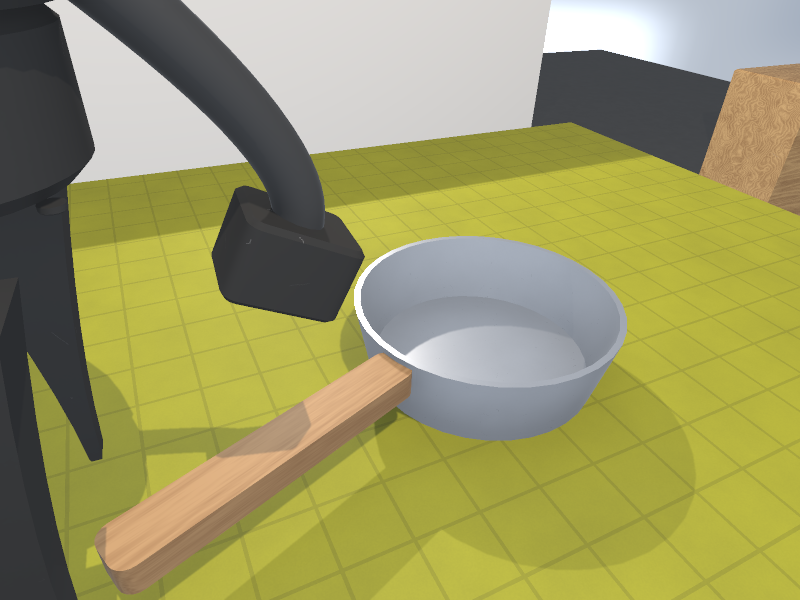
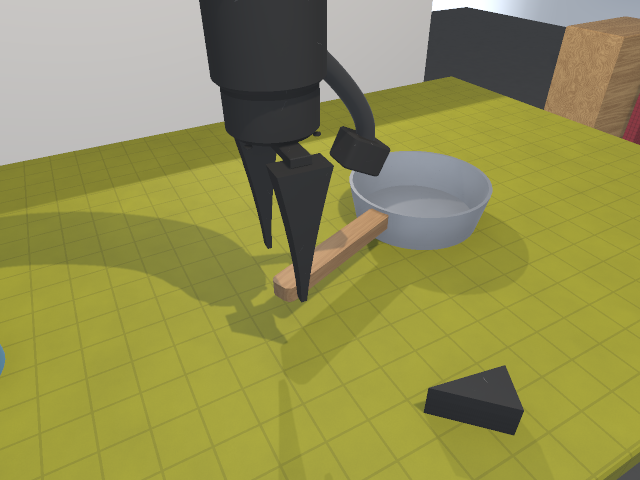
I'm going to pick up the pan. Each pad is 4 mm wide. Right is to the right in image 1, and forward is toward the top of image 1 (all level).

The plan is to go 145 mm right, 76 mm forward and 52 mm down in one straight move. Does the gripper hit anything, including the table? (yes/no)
yes
